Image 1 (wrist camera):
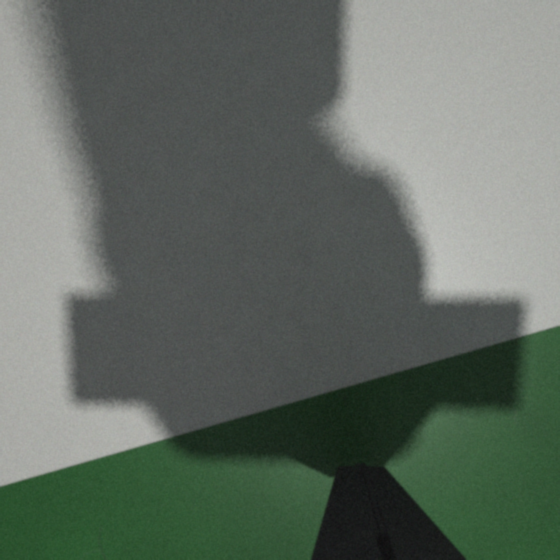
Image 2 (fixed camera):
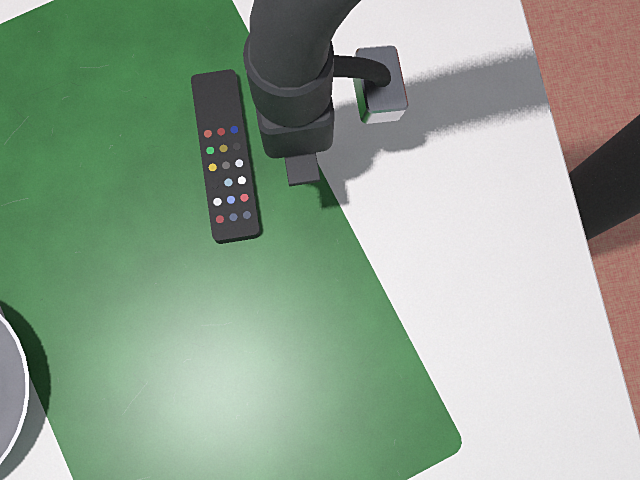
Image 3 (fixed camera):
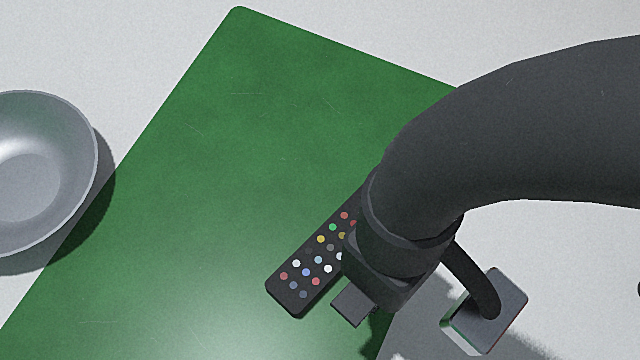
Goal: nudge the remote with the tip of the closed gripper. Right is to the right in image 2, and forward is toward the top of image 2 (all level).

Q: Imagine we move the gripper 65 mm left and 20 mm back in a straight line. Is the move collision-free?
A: No.
